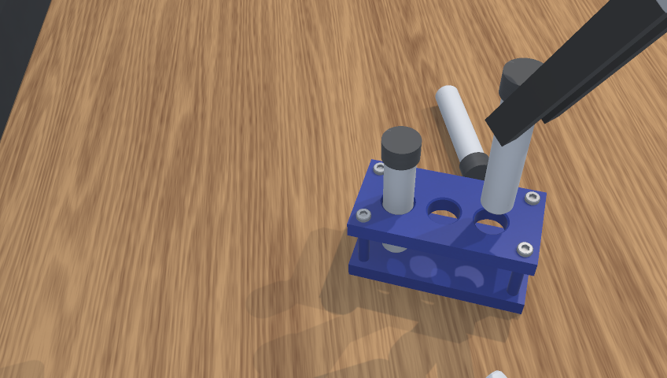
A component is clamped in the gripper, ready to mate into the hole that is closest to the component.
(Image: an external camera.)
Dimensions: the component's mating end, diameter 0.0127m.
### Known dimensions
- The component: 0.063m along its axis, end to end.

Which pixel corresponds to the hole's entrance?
[491, 220]
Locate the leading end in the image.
[496, 203]
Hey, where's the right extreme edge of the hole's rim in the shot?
[507, 224]
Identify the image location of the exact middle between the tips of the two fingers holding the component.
[519, 120]
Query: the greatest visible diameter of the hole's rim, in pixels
34 px
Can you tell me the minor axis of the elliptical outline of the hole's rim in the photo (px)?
25 px
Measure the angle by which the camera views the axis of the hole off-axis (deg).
41°
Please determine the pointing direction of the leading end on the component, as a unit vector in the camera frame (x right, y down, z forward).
[0.03, 0.67, 0.74]
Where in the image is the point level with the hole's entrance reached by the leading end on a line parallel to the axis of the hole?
[492, 221]
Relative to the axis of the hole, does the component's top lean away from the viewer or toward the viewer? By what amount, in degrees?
Away, 1°
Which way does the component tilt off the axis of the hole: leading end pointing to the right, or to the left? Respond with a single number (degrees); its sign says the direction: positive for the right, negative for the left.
0
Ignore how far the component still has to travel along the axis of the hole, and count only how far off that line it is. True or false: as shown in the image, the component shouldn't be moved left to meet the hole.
False
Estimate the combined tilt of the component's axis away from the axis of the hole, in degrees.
1°
